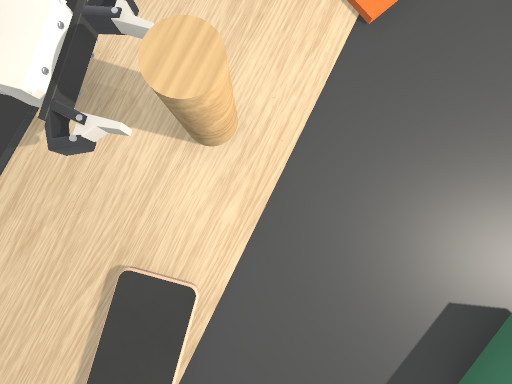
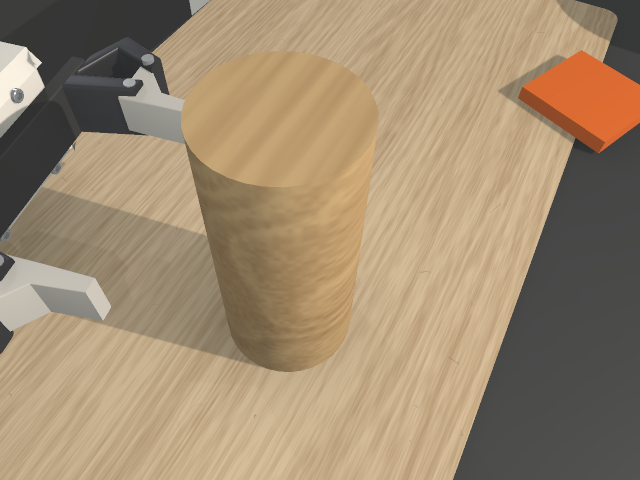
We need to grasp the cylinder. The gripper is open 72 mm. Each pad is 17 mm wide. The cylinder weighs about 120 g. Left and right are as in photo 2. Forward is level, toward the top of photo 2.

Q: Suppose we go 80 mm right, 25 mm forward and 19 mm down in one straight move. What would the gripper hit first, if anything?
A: The cylinder
